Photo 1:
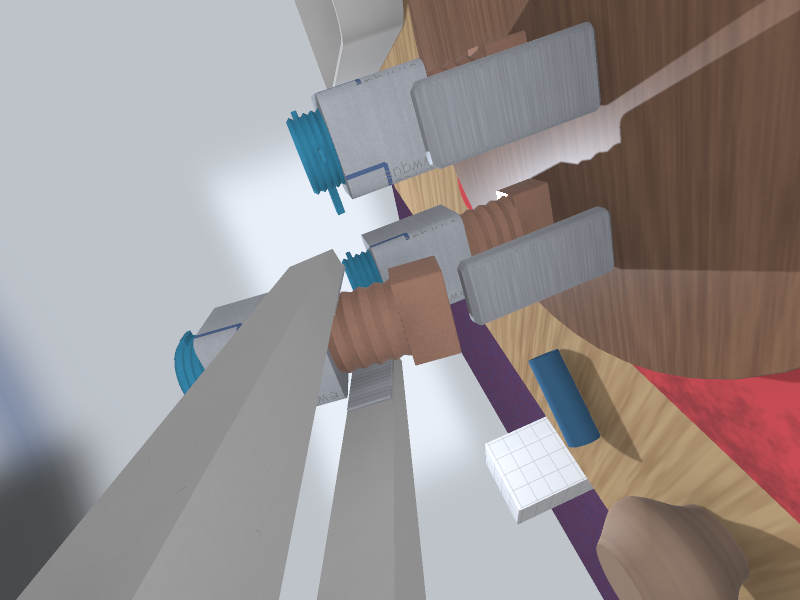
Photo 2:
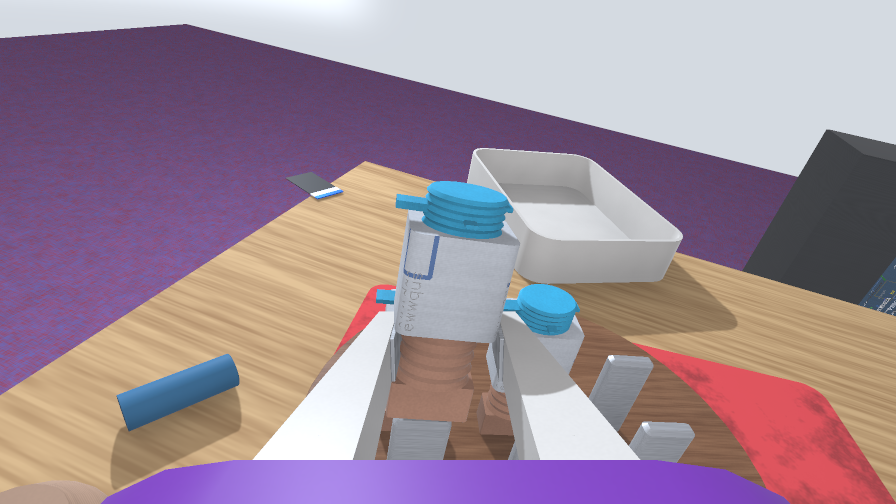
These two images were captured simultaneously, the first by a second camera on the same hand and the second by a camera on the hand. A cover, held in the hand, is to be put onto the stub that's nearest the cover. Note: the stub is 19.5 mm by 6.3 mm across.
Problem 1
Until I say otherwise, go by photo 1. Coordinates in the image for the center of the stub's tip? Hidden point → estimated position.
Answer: (465, 295)
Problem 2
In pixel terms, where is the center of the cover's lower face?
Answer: (448, 304)
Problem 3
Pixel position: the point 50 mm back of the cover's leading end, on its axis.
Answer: (273, 353)
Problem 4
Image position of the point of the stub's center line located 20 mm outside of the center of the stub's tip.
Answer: (398, 323)
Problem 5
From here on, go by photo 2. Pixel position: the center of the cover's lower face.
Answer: (425, 407)
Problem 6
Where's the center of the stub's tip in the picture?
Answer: (423, 417)
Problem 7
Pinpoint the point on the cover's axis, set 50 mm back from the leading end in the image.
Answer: (453, 267)
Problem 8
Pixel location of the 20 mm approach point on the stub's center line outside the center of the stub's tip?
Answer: (431, 374)
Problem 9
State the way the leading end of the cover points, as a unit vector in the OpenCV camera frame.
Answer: [-0.18, 0.91, 0.37]
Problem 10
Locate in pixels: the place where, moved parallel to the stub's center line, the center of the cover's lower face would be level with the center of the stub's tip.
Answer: (423, 418)
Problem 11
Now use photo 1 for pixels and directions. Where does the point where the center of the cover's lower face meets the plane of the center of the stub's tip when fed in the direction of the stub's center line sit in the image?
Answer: (466, 296)
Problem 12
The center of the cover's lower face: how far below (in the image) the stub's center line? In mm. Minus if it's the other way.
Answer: 0.3
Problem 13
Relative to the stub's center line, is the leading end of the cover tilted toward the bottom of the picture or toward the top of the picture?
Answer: Down
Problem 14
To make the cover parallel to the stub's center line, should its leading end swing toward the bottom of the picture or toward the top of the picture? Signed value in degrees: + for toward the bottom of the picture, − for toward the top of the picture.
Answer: -6
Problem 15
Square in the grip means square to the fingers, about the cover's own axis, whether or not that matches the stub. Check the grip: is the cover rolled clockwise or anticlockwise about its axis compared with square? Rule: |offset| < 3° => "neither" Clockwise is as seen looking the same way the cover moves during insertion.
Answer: Anticlockwise
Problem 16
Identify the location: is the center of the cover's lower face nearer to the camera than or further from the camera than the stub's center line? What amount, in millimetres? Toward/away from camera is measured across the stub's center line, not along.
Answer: Nearer, 0.4 mm
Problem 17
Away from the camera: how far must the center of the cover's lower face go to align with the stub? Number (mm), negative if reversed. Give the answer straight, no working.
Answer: 0.4
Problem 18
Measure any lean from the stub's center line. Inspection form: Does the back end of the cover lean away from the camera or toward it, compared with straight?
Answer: The back end leans 8° away from the camera.
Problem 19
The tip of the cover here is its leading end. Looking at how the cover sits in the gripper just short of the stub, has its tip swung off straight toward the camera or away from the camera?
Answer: Its tip has swung 8° toward the camera.
